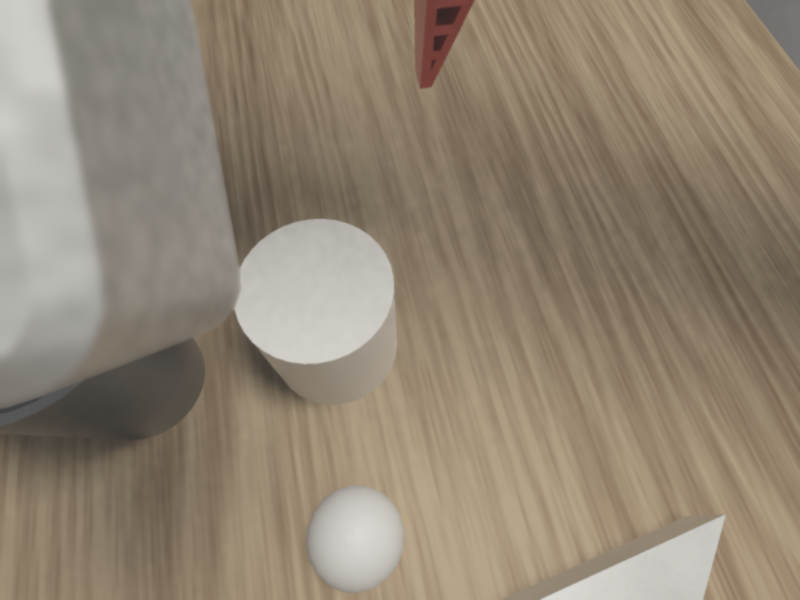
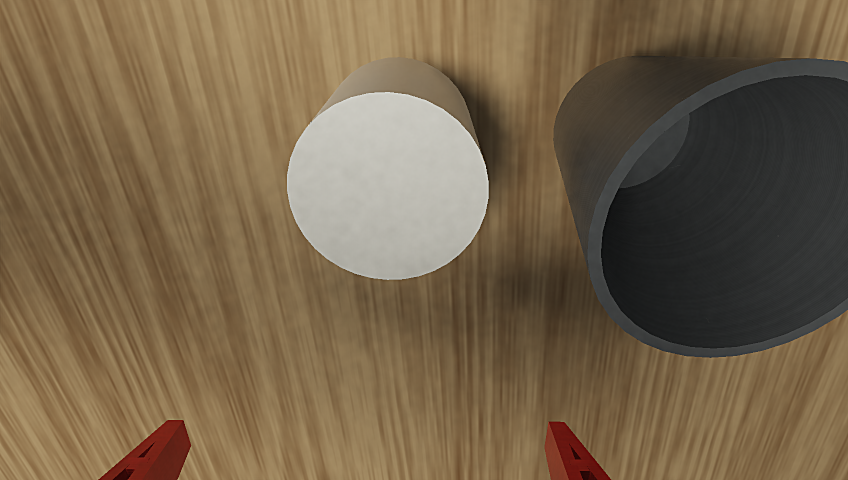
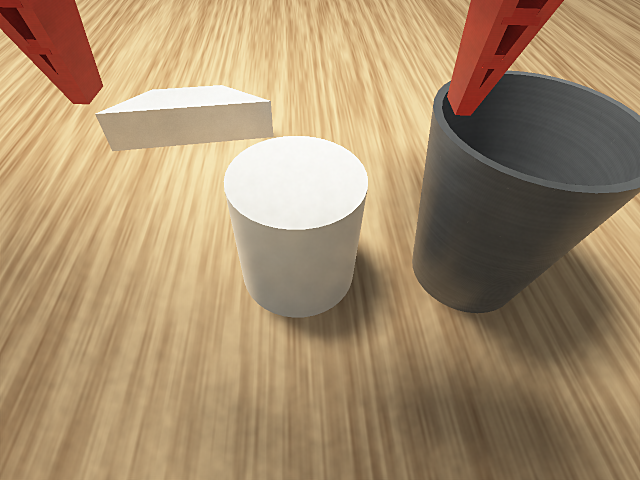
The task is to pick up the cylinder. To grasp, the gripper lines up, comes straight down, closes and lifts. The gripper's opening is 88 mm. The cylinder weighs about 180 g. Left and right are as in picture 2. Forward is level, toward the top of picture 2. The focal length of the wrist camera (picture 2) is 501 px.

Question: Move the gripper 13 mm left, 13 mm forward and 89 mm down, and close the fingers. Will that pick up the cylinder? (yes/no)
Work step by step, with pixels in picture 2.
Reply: Open fingertips: (243, 225) and (469, 226)
Their height above the table: 35 mm
Way in: clear.
The fingers overlap it by 32 mm from their tips.
They meet a corner or a slope.
That's too steep for friction to hold.
Answer: no
